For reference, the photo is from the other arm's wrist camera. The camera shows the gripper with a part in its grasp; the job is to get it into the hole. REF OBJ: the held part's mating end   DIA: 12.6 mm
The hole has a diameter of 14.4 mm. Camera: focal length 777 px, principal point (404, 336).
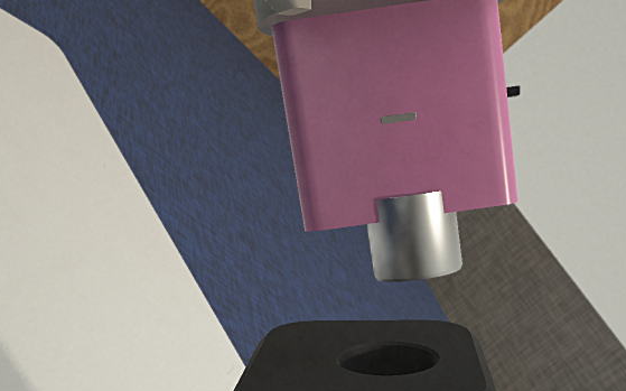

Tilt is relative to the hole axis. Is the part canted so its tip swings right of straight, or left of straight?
Right
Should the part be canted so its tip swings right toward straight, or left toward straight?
Left
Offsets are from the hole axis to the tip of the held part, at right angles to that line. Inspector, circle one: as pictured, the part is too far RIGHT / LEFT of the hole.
Right
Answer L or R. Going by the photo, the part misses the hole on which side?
R
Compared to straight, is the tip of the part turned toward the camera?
Yes
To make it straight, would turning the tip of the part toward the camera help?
No
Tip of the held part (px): (418, 273)
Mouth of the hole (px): (387, 357)
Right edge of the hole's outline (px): (436, 357)
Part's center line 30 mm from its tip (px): (389, 53)
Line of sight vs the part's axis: 81.8 degrees
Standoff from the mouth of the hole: 12.5 mm
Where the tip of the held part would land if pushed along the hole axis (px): (418, 356)
